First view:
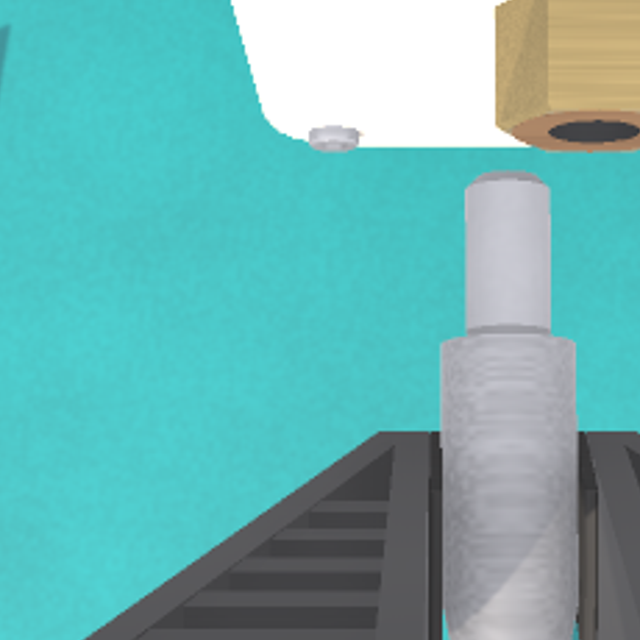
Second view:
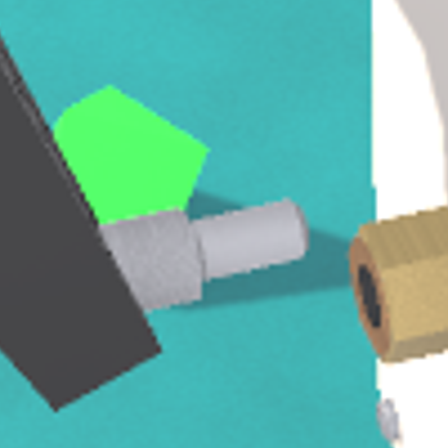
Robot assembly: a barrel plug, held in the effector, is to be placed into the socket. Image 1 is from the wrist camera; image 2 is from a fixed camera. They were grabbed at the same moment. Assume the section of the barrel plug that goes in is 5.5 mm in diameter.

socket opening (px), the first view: (594, 131)
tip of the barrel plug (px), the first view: (507, 177)
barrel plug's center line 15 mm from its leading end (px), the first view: (509, 406)
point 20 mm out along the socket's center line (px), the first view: (599, 427)
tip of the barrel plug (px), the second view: (303, 226)
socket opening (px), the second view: (370, 296)
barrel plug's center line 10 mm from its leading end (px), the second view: (198, 250)
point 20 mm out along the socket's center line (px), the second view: (160, 345)
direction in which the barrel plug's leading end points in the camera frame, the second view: [0.94, -0.22, 0.27]
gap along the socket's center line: 4 mm
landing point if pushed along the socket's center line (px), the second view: (347, 216)
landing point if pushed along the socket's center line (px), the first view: (507, 113)

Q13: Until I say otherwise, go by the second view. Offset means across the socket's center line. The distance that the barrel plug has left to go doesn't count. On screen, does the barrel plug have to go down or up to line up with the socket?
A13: Down

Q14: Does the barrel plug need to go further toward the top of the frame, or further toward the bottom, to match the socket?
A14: Further toward the bottom

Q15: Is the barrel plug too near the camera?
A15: No

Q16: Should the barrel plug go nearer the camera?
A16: Yes
